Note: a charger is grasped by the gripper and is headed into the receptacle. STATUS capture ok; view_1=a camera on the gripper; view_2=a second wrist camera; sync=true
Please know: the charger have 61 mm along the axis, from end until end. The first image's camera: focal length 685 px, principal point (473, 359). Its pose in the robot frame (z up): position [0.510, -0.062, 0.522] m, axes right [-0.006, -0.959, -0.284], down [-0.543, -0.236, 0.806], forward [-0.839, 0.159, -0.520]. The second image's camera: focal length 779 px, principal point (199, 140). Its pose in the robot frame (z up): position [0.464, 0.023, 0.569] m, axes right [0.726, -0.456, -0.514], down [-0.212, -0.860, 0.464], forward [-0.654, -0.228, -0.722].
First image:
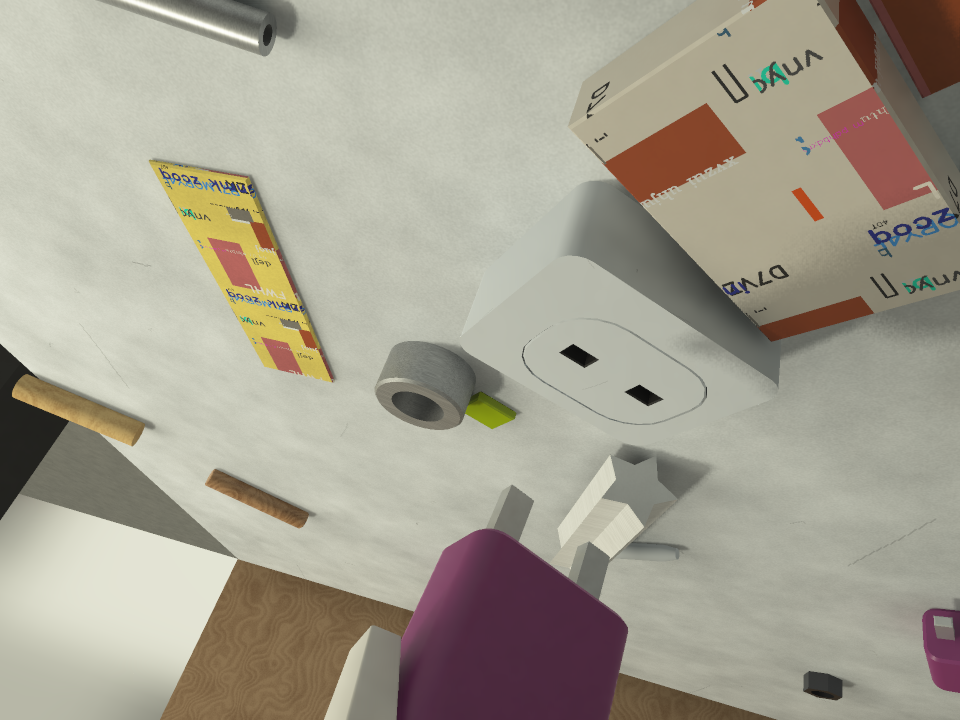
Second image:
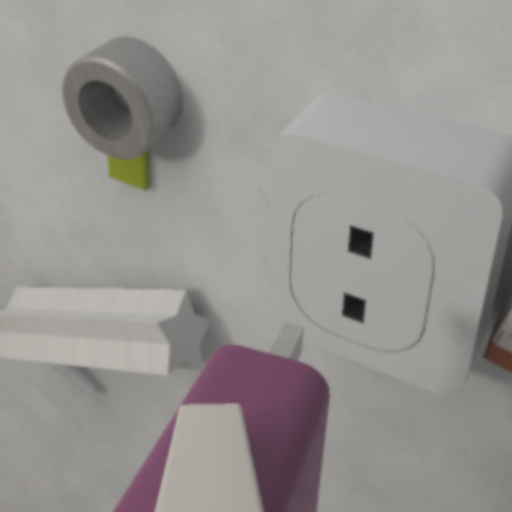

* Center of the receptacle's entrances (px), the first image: (611, 376)
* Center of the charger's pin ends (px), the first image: (556, 522)
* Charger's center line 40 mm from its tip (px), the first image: (496, 697)
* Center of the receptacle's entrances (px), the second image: (357, 276)
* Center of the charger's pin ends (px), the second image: (289, 381)
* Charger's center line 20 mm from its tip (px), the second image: (260, 446)
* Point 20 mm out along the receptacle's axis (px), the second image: (325, 326)
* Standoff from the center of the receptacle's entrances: 44.8 mm
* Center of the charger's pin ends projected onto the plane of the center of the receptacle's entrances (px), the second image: (367, 256)
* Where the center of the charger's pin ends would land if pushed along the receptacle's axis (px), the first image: (595, 360)
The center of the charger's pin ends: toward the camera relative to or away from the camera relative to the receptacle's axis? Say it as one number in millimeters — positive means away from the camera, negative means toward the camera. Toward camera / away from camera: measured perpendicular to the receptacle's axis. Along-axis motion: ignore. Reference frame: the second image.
-7.5
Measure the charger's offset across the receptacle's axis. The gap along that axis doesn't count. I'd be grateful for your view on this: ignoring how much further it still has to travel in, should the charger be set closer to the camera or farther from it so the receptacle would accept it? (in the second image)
farther
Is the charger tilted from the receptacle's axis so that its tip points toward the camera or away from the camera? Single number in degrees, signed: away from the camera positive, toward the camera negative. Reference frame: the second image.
13.1
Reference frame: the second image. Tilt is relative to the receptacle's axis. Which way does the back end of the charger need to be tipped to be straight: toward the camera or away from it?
The back end needs to be tipped away from the camera.
